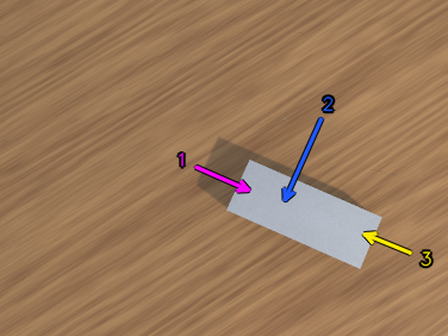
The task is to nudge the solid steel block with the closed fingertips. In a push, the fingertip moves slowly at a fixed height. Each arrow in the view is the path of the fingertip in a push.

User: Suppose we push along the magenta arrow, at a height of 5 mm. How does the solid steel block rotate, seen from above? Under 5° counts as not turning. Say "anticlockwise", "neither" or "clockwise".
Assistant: neither
